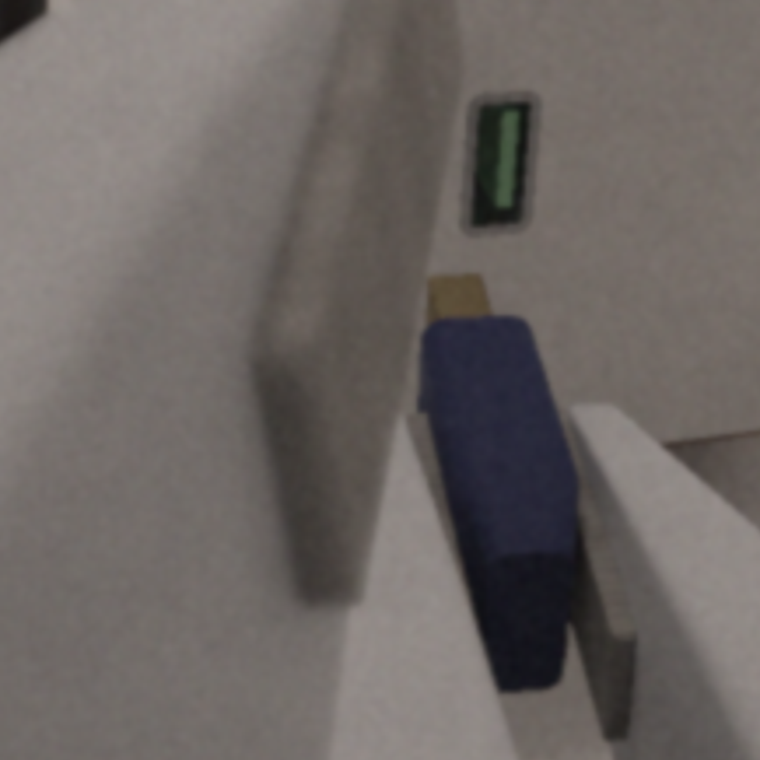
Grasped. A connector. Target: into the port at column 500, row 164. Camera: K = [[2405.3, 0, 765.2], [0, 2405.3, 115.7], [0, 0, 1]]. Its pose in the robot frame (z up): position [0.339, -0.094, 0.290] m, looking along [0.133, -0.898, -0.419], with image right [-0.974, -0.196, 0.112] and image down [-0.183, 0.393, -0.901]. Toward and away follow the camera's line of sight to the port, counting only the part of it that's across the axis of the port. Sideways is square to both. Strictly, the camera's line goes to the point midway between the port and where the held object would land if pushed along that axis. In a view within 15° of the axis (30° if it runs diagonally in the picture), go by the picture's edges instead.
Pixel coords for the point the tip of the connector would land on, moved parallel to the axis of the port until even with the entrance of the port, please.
(393, 233)

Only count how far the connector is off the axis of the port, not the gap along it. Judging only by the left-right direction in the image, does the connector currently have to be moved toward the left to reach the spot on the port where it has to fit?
No

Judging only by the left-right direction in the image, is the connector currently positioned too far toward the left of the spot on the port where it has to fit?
Yes

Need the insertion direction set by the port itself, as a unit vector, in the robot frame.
[0.57, -0.82, 0.00]

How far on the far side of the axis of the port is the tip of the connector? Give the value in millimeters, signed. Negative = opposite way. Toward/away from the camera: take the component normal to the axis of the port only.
0

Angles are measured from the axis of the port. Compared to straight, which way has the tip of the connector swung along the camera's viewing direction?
Away from the camera

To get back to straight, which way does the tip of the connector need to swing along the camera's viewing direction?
Toward the camera

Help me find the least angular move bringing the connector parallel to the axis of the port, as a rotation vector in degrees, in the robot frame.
[0, 0, 9]

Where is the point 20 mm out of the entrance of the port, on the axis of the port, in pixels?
(572, 270)

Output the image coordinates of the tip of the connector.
(451, 335)

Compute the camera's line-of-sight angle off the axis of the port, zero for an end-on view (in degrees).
32

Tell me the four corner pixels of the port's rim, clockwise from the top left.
(478, 104), (532, 100), (522, 223), (469, 228)

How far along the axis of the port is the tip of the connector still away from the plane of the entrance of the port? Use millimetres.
18 mm

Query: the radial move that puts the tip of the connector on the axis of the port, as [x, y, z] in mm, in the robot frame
[-7.9, -5.5, 6.1]

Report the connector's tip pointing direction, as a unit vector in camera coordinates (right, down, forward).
[-0.25, -0.43, 0.87]
